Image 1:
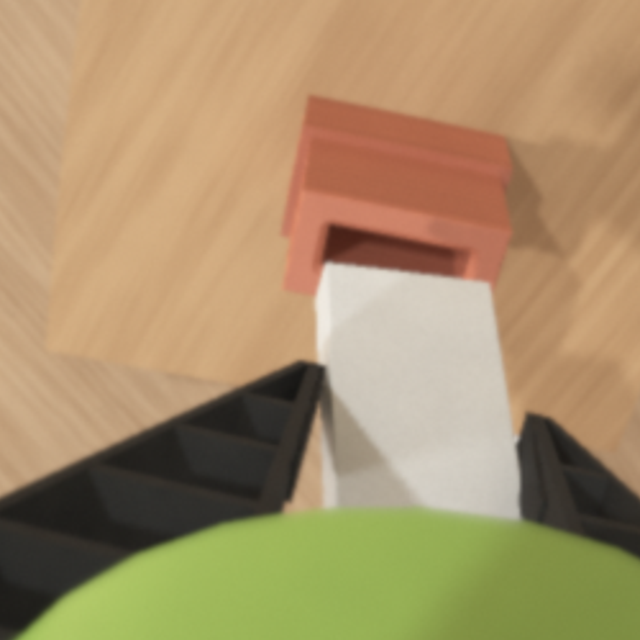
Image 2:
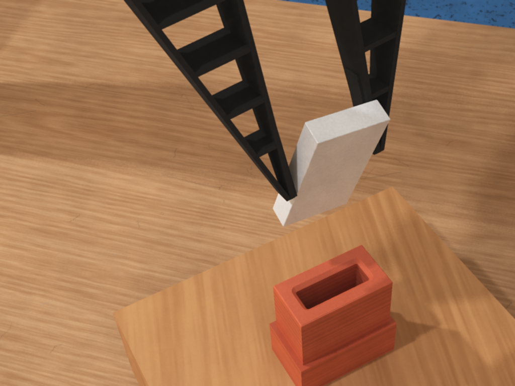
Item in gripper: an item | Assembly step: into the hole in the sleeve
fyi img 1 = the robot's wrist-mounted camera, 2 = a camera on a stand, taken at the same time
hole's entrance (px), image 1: (395, 262)
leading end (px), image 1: (403, 290)
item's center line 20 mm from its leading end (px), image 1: (413, 394)
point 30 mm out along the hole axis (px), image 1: (397, 351)
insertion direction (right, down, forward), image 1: [-0.04, -0.58, 0.81]
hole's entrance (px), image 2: (332, 283)
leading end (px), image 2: (310, 205)
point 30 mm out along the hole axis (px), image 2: (332, 229)
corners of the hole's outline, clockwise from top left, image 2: (294, 290), (356, 260), (370, 277), (307, 307)
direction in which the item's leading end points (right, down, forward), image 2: [-0.18, 0.53, 0.83]
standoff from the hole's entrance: 31.5 mm
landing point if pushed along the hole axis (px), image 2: (311, 263)
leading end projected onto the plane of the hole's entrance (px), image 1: (400, 202)
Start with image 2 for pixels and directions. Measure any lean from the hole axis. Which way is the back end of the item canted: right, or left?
It's canted right.
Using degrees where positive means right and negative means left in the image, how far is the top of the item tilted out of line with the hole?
14.4°
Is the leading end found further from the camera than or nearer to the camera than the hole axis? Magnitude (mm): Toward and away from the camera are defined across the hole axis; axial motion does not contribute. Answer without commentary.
9.2 mm further
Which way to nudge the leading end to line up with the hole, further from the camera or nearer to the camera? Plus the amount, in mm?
9.2 mm nearer
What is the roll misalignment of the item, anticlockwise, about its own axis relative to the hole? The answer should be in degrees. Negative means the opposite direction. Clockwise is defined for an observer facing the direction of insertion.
0.0
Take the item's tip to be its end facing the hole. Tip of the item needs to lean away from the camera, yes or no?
No
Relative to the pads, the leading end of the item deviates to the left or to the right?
left
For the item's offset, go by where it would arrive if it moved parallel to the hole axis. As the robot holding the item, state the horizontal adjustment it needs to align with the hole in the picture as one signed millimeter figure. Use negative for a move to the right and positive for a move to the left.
-7.4 mm
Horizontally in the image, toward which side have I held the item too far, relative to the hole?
The left.
